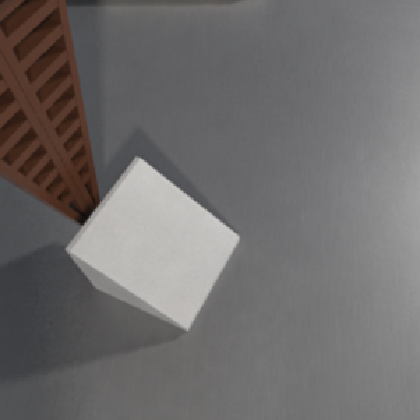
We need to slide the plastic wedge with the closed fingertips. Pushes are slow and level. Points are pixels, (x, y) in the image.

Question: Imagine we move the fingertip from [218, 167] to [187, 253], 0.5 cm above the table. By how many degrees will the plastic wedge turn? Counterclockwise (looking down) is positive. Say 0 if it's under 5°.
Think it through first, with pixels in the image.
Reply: In the image, it goes mostly down.
The center of mass is at [151, 244]. Projected to the push's height, it's at [155, 252].
The push's line passes right of the center of mass.
Pushing down, right of the center of mass, turns it clockwise.
Answer: -26
